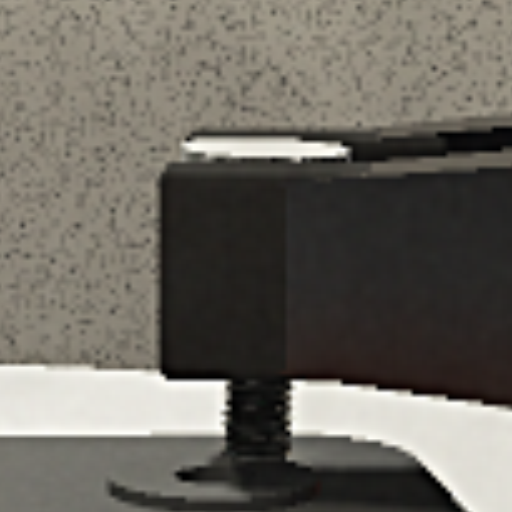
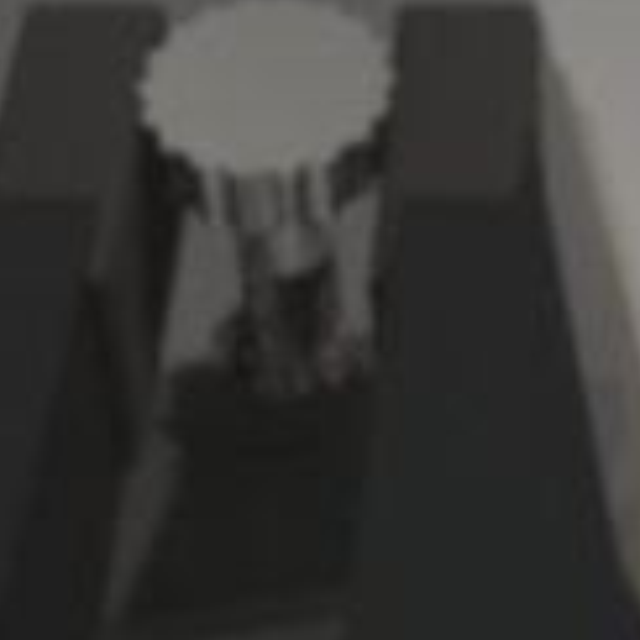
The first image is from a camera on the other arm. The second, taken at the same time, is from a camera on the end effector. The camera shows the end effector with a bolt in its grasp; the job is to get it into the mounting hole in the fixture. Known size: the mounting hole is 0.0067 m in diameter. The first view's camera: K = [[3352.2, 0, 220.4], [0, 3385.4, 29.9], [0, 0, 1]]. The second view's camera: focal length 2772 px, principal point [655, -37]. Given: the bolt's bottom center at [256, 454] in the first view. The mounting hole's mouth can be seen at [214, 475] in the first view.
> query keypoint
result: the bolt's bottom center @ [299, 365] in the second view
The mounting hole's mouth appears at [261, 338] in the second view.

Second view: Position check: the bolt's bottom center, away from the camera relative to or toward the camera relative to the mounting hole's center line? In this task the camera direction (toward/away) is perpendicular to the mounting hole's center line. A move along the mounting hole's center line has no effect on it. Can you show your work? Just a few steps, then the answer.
The second view: bottom at [299, 365], mounting hole at [261, 338]
The first view: bottom at [256, 454], mounting hole at [214, 475]
Let g be the gap along the axis, d the offset away from the second view's camera, and s the offset to the right in the second view
s ≈ 2.2 mm
In the second view it looks -2.0 mm out along the axis: 0.66 g + 0.75 d - 0.01 s = -2.0
In the first view it looks 1.8 mm out along the axis: 0.98 g - 0.03 d + 0.21 s = 1.8
Solving: g = 1.3 mm, d = -3.7 mm
=> Toward
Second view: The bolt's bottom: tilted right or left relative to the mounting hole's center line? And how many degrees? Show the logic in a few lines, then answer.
Bottom at [299, 365]
20 mm back along its center line: [274, 146]
If it were straight, that would be at [272, 141]
The difference has a component of 1.4 px right
At about 17.4 px/mm, that's 1.4 / 17.4 = 0.1 mm
Its tail end leans asin(0.1 / 20) = 0° that way
=> 0°
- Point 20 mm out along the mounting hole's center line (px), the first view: [216, 231]
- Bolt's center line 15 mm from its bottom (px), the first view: [262, 272]
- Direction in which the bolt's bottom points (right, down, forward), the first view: [-0.03, 1.00, 0.08]
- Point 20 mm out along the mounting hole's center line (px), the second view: [231, 117]
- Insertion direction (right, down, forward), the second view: [-0.01, 0.75, 0.66]
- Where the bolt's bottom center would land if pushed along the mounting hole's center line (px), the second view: [301, 378]
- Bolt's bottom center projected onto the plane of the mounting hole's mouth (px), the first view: [255, 469]
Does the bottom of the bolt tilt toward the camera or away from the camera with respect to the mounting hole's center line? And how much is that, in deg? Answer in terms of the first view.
0°
